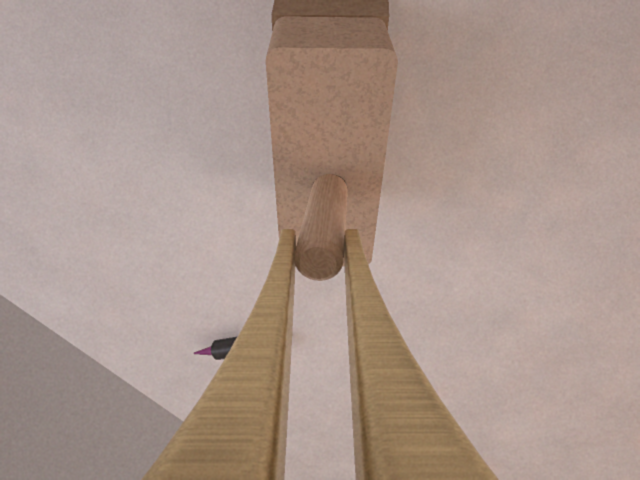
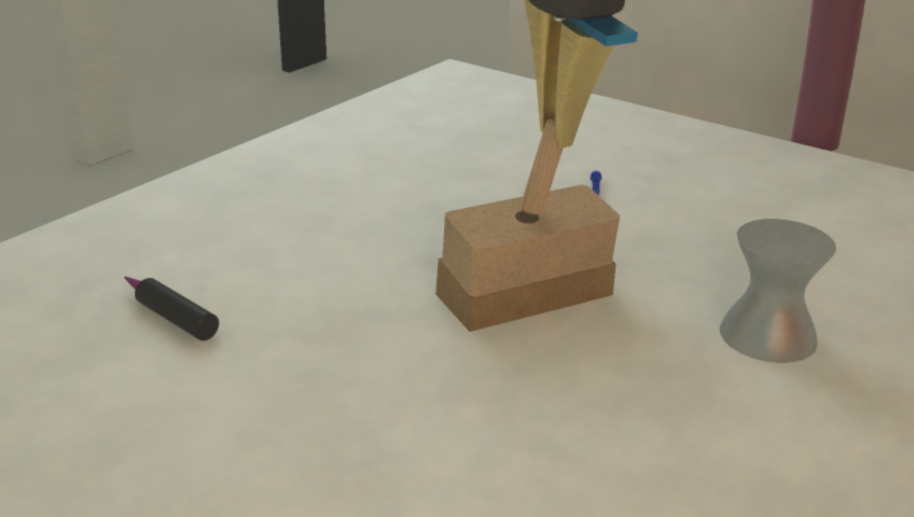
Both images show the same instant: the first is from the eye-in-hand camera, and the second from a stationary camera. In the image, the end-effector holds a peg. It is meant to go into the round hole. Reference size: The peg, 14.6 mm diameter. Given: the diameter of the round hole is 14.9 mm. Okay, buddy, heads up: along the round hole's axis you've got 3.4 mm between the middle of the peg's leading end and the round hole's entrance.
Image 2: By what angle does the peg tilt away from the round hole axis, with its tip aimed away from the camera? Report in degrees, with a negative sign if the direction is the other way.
-12
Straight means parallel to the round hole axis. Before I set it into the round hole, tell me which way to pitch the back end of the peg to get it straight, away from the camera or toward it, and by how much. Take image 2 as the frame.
Toward the camera by 12°
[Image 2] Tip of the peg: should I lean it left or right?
Right.
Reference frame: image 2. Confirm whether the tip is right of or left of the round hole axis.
right
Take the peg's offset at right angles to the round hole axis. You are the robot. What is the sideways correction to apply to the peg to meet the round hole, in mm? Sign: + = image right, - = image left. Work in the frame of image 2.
-1.8 mm
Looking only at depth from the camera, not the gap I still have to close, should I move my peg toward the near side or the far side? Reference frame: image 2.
Toward the near side.
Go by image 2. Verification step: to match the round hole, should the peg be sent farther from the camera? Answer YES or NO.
NO
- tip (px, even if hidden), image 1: (329, 189)
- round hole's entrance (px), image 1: (329, 188)
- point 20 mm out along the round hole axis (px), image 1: (330, 219)
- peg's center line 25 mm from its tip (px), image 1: (325, 214)
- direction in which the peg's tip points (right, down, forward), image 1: [0.08, -0.46, 0.88]
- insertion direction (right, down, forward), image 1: [0.00, -0.68, 0.73]
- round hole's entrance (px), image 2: (526, 217)
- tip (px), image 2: (530, 211)
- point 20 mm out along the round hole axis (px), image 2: (530, 189)
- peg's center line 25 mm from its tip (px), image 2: (542, 174)
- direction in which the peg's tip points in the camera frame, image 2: [-0.26, 0.89, 0.37]
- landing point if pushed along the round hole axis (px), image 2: (529, 216)
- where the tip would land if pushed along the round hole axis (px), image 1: (329, 184)
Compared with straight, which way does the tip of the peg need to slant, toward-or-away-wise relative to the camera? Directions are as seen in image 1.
Toward the camera
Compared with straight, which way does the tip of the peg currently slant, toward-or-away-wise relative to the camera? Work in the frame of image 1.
Away from the camera
